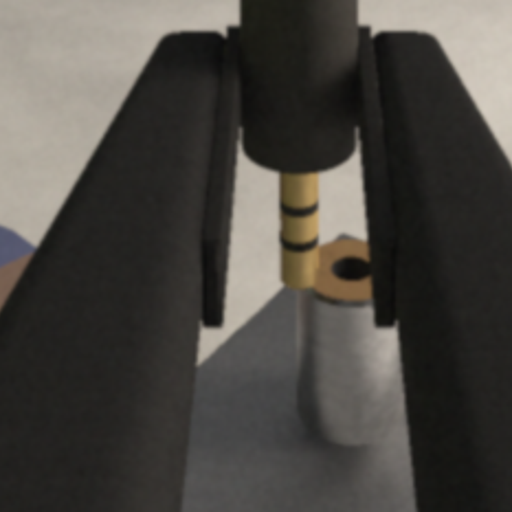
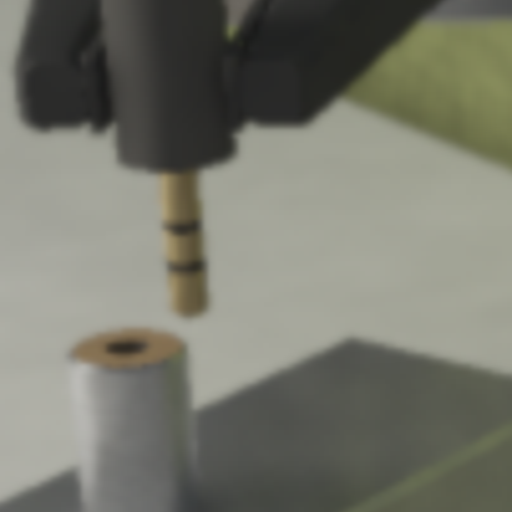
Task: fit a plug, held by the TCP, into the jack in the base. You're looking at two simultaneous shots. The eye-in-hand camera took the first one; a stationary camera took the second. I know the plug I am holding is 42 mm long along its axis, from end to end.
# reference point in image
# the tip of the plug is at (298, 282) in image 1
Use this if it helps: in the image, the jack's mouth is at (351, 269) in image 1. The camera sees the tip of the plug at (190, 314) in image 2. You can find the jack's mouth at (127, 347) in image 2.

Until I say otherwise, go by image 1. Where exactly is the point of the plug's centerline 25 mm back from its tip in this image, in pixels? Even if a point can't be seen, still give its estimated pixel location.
(298, 29)
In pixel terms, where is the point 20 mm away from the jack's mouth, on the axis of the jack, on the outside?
(353, 75)
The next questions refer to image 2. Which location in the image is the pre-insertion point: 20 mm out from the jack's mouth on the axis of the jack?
(104, 117)
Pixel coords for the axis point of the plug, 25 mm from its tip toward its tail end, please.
(165, 24)
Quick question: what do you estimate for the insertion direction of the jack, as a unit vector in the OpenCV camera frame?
[0.03, 0.88, 0.47]
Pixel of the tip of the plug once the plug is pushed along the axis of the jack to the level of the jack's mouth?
(192, 330)
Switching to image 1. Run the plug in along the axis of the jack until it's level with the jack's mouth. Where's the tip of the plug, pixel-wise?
(298, 296)
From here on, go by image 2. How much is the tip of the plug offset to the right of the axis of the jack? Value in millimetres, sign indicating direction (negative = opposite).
5.7
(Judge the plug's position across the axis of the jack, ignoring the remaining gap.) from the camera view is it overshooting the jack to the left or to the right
to the right
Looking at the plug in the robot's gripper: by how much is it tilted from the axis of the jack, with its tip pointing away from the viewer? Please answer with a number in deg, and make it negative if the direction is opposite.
0.0
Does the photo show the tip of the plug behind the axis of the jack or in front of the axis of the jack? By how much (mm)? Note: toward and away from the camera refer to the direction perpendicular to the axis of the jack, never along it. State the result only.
behind, 3.1 mm
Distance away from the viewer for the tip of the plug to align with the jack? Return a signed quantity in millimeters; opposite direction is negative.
-3.1
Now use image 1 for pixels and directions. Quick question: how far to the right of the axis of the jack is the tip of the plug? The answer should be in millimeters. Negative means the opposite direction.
-4.9
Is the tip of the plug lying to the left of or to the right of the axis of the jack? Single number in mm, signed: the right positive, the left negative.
-4.9
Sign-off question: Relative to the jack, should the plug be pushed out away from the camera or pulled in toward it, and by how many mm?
Out away from the camera, 4.3 mm
